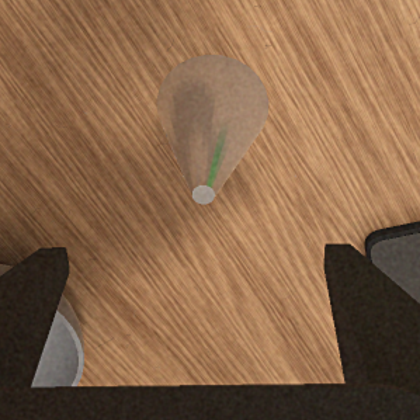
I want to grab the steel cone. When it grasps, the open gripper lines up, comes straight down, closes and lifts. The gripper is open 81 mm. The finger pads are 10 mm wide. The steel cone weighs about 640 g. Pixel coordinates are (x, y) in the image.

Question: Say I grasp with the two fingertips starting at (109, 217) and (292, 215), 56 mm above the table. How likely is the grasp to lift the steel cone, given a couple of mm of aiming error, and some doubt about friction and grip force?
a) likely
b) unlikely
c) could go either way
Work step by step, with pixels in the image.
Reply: Way in: clear.
Between the pads: nothing. They close 9 mm to the side of it.
Answer: b
